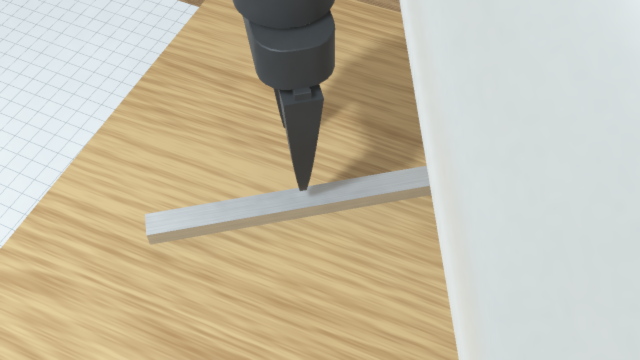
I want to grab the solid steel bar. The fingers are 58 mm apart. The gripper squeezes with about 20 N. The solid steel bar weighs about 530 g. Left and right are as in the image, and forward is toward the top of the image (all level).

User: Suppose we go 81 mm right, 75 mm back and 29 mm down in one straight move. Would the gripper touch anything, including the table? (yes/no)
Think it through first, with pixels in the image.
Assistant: Path of the gripper's tip: (294, 156) to (403, 260)
Height above the table: 26 mm to -3 mm
After 64 mm, a finger hits the solid steel bar at (341, 180).
Answer: yes
